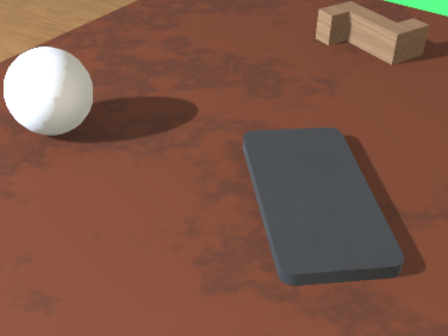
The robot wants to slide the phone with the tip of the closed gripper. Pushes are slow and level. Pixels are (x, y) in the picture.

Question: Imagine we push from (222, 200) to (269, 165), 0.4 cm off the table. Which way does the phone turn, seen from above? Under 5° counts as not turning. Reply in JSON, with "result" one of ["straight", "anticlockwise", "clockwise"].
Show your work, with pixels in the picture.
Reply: In the picture, it goes mostly right.
The center of mass is at (313, 195).
The push's line passes above the center of mass.
Pushing right, above the center of mass, turns it clockwise.
Answer: {"result": "clockwise"}
